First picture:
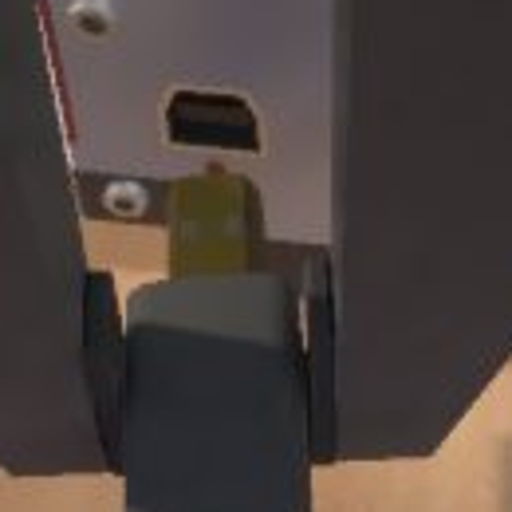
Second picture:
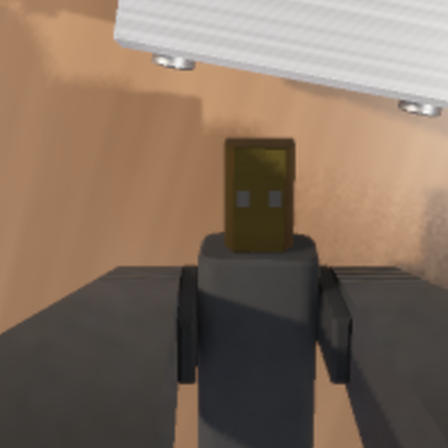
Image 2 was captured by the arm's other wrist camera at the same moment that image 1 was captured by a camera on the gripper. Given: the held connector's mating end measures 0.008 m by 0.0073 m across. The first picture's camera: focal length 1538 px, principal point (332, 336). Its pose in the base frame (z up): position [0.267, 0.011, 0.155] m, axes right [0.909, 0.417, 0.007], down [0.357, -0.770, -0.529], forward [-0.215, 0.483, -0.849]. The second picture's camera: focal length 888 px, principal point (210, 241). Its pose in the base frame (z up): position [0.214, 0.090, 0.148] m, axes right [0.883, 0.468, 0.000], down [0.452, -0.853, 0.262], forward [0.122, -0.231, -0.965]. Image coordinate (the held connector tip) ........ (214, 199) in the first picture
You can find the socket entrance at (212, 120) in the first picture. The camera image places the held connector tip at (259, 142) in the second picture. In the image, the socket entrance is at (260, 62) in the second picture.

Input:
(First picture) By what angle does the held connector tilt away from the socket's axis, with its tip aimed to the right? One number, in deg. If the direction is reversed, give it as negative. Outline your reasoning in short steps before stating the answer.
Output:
Tip at (214, 199)
20 mm back along its center line: (219, 401)
If it were straight, that would be at (173, 400)
The difference has a component of 45.4 px to the right
At about 12.71 px/mm, that's 45.4 / 12.71 = 3.6 mm
Its tail end leans asin(3.6 / 20) = 10° that way, so its tip points to the left
Answer: -10

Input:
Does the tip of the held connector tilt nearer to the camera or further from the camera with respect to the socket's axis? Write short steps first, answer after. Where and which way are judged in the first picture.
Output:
If it were straight, the held connector would be seen about 54° from end-on
It's seen about 53° from end-on
Its tail end leans 54 - 53 = 1° nearer to the camera, so its tip points further from the camera
Answer: Further

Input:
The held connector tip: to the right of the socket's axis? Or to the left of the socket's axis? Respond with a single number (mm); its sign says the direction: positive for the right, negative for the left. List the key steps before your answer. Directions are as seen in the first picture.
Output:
Tip at (214, 199), socket at (212, 120)
Gap along the axis ≈ 8.6 mm
Pushed straight in, it lands at (230, 122)
Its miss has a component of 18.7 px to the right
Scale that way ≈ 11.33 px/mm
Offset = 18.7 / 11.33 = 1.7 mm
Answer: 1.7
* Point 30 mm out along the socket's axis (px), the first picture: (148, 414)
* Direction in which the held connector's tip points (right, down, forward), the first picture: [-0.06, -0.85, 0.53]
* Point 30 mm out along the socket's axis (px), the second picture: (210, 316)
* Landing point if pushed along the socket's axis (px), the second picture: (275, 65)
